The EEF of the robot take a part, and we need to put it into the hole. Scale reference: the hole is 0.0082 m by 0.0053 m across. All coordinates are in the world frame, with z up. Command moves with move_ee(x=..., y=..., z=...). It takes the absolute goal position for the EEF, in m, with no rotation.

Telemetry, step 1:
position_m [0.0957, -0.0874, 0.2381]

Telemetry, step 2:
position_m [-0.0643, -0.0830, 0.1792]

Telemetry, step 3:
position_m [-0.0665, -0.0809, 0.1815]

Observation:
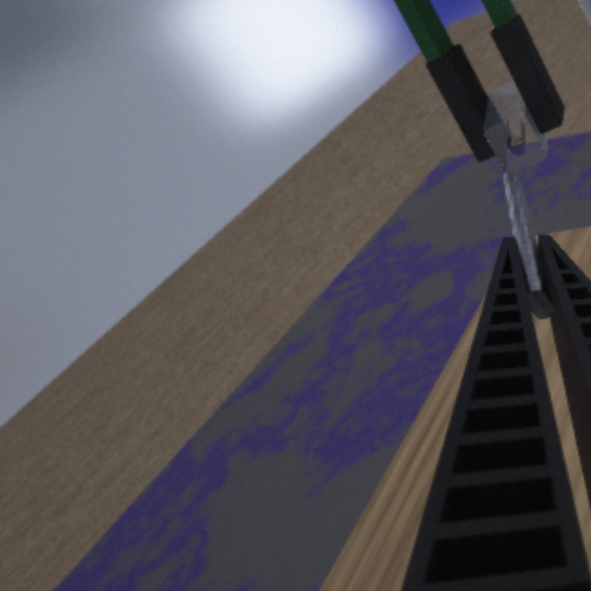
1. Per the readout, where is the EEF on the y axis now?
-0.0809
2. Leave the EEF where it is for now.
move_ee(x=-0.0665, y=-0.0809, z=0.1815)
